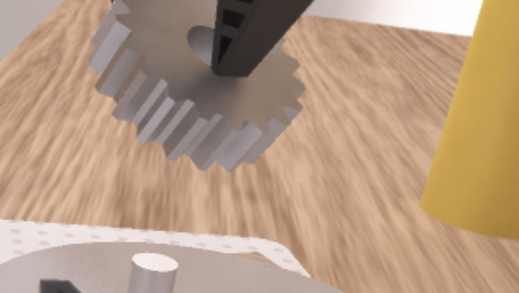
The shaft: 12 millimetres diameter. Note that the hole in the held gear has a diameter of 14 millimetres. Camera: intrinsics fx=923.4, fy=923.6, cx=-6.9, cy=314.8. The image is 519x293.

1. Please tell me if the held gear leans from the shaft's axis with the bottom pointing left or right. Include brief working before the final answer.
Bottom at [181, 89]
10 mm back along its center line: [202, 60]
If it were straight, that would be at [188, 48]
The difference has a component of 16.0 px right
At about 4.19 px/mm, that's 16.0 / 4.19 = 3.8 mm
Its top leans asin(3.8 / 10) = 22° that way, so its bottom points left
So: left
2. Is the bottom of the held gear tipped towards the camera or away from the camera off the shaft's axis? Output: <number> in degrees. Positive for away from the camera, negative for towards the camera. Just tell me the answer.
27
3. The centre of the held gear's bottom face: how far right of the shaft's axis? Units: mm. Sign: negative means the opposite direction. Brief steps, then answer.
Bottom at [181, 89], shaft at [155, 261]
Gap along the axis ≈ 43.7 mm
Pushed straight on, it lands at [151, 251]
Its miss has a component of 5.5 px left
Scale that way ≈ 3.8 px/mm
Offset = 5.5 / 3.8 = 1.4 mm
So: -1.4
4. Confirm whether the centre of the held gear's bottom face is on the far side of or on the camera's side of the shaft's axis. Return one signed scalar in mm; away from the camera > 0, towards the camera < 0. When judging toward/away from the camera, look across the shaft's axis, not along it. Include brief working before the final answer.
Bottom at [181, 89], shaft at [155, 261]
Gap along the axis ≈ 43.7 mm
Pushed straight on, it lands at [151, 251]
Its miss has a component of 9.8 px away from the camera
Scale that way ≈ 1.39 px/mm
Offset = 9.8 / 1.39 = 7.1 mm
So: 7.1
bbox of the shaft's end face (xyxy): [132, 252, 177, 271]
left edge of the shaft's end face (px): [132, 257]
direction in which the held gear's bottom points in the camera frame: [-0.36, 0.49, 0.79]
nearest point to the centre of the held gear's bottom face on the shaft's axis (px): [186, 96]
